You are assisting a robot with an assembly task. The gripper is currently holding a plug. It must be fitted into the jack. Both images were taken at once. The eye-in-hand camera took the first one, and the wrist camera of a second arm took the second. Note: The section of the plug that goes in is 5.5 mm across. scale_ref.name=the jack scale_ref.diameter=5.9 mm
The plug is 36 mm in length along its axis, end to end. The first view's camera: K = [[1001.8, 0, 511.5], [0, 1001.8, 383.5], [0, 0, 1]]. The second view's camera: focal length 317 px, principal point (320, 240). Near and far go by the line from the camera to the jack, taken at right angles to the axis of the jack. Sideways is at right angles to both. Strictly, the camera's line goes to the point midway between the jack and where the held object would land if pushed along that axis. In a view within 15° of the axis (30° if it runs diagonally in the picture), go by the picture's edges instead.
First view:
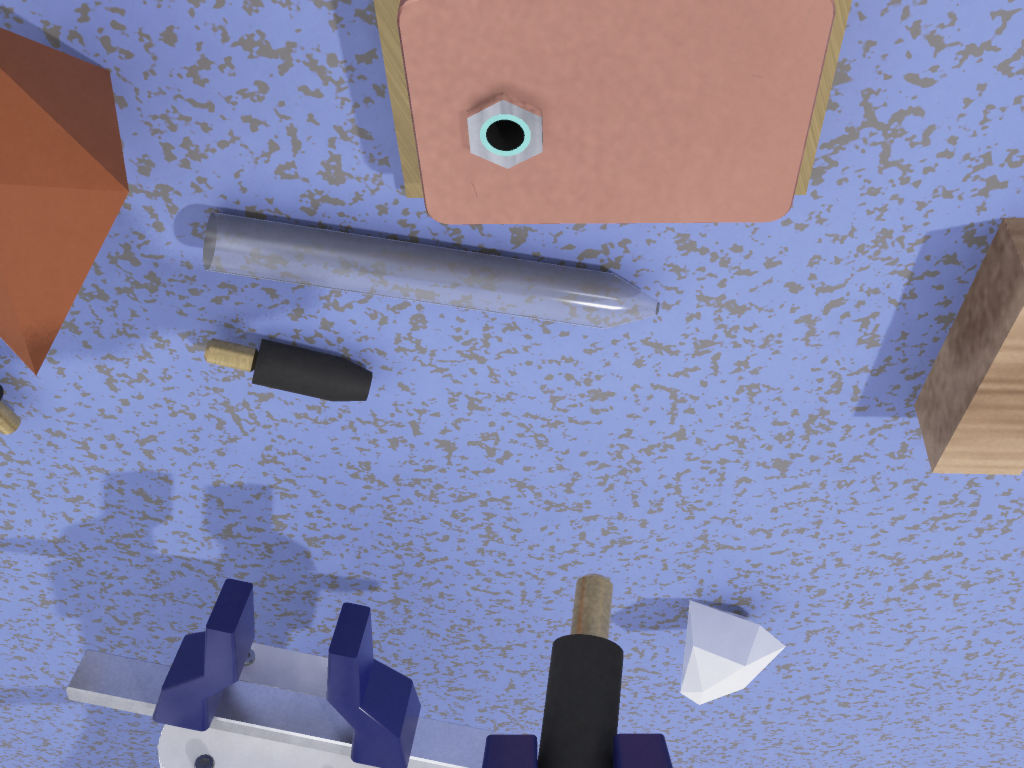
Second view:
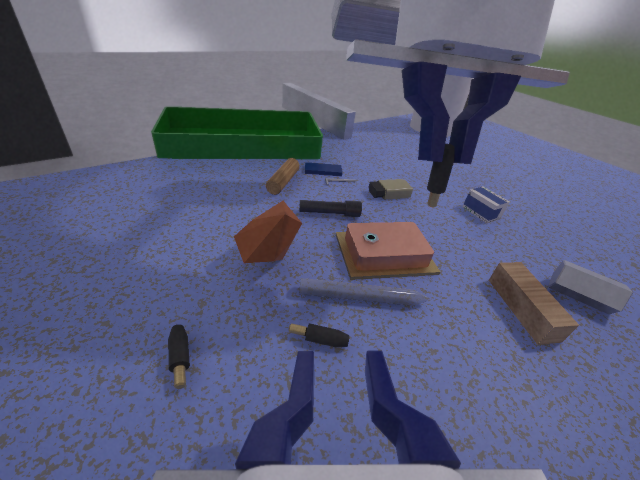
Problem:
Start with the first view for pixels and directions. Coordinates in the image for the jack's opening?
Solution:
(505, 135)
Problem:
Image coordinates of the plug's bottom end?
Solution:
(595, 579)
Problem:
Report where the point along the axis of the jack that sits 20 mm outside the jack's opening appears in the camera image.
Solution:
(498, 225)
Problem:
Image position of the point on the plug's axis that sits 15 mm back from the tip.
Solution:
(585, 676)
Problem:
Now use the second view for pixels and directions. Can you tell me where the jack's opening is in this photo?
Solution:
(371, 237)
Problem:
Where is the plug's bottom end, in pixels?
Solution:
(431, 205)
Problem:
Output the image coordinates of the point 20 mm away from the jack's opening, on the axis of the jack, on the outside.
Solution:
(376, 215)
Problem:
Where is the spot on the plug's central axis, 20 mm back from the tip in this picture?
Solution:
(440, 174)
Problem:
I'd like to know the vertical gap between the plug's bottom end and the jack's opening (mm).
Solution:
54
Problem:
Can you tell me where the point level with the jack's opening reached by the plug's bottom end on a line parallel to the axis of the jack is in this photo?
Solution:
(406, 272)
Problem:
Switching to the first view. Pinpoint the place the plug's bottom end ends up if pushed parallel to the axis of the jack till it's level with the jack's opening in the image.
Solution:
(592, 310)
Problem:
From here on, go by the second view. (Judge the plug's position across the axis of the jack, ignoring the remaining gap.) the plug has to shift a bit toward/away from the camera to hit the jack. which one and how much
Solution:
away, 27 mm
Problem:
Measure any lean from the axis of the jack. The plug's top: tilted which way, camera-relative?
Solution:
Toward the camera.
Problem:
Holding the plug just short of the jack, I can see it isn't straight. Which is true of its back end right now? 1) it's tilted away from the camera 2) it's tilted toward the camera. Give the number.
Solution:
2
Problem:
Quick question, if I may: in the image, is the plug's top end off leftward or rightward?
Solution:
It is off 5° leftward.
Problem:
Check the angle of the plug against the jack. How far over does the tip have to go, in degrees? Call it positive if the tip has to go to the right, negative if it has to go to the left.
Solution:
-5°
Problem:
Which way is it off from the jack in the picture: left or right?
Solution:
Right
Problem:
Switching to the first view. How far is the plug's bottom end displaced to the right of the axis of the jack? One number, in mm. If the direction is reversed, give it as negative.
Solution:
15
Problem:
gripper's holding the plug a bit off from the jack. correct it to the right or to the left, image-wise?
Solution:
to the left
